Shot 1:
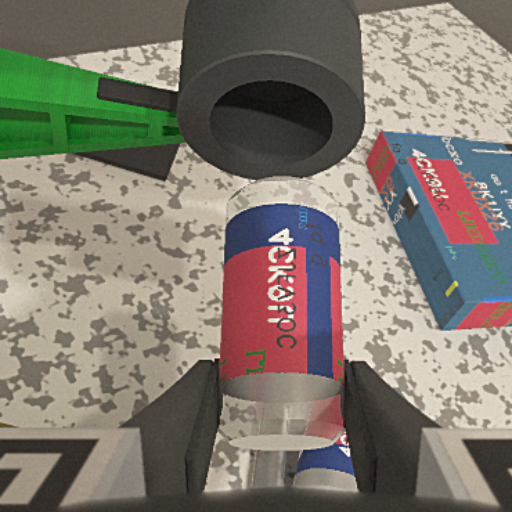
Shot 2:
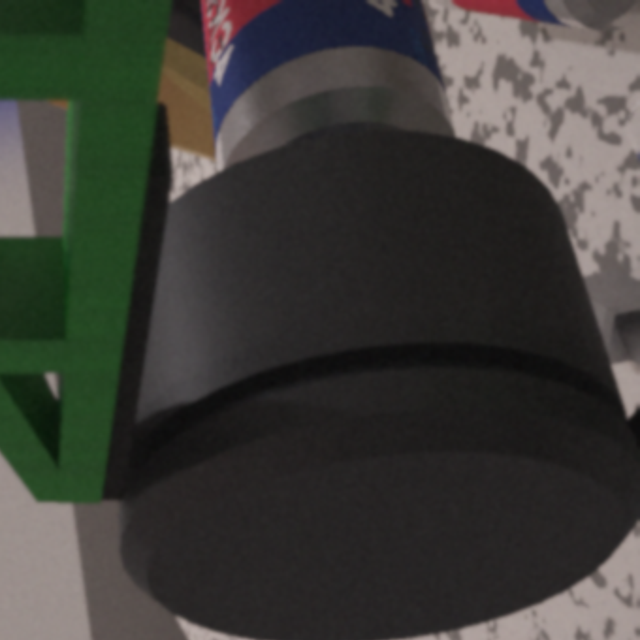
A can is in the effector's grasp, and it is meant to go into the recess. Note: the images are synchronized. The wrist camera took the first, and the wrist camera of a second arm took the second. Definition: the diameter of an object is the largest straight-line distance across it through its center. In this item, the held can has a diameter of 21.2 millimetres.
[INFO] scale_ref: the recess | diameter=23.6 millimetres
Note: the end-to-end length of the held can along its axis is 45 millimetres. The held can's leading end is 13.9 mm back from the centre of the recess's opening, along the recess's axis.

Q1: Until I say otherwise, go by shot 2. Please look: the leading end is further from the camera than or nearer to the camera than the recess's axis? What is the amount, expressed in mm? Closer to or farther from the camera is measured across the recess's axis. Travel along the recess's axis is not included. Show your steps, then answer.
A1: Shot 2: leading end at (339,194), recess at (328,292)
Shot 1: leading end at (282,202), recess at (271,127)
Let g be the gap along the axis, d the offset away from shot 2's camera, and s the offset to the right in shot 2
s ≈ 2.3 mm
In shot 2 it looks 8.5 mm out along the axis: 0.8 g - 0.6 d + 0.01 s = 8.5
In shot 1 it looks 13.5 mm out along the axis: 0.77 g + 0.36 d + 0.53 s = 13.5
Solving: g = 13.9 mm, d = 4.4 mm
So: further, 4.4 mm
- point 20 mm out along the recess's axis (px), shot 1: (270,218)
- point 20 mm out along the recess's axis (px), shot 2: (298,117)
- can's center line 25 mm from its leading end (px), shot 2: (308,12)
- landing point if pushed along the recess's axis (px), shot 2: (362,317)
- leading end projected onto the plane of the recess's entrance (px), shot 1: (282,142)
